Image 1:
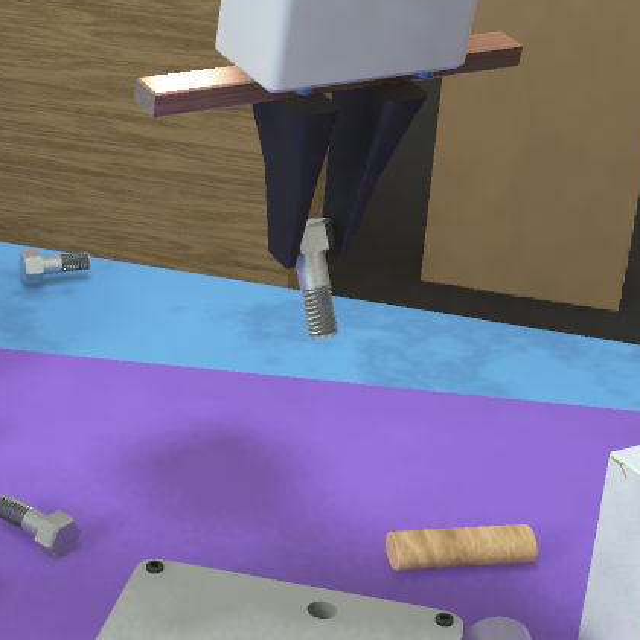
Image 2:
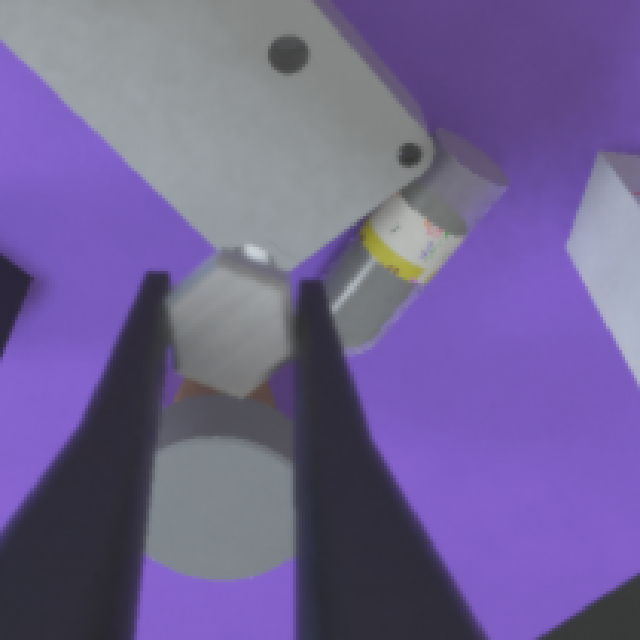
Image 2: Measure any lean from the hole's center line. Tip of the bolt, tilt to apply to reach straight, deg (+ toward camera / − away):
20.7°

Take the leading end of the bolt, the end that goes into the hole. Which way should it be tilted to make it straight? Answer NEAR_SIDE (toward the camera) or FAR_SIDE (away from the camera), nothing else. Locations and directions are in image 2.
NEAR_SIDE

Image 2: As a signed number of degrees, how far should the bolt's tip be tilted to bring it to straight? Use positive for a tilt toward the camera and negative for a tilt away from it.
+20.7°

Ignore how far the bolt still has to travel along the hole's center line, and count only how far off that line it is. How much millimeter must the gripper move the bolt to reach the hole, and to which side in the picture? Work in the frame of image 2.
7.1 mm to the right

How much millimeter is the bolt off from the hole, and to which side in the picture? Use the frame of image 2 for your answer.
7.1 mm to the left

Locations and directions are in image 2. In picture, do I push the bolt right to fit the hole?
Yes

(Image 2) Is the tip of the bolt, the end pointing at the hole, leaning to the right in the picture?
Yes
